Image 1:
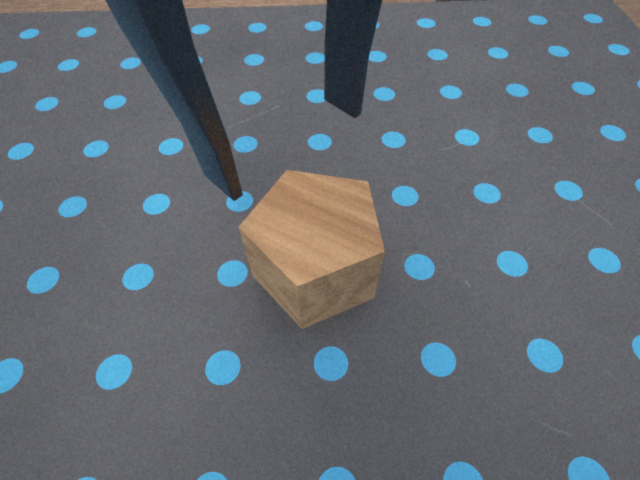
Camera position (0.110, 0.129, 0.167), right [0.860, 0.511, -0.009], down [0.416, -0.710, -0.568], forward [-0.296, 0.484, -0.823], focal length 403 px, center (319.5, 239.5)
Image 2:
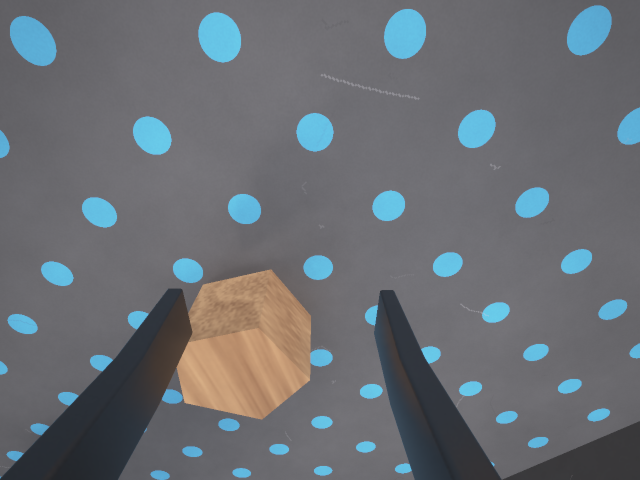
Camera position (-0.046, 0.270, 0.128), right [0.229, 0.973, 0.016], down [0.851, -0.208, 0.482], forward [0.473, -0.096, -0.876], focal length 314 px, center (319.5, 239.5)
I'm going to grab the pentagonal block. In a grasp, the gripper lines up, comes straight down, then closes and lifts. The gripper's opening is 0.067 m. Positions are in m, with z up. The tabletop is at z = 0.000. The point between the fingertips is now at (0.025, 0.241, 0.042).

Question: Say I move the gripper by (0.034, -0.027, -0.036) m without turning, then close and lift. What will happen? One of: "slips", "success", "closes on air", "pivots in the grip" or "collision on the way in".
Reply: success

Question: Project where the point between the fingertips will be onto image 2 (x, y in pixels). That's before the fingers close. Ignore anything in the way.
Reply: (256, 324)
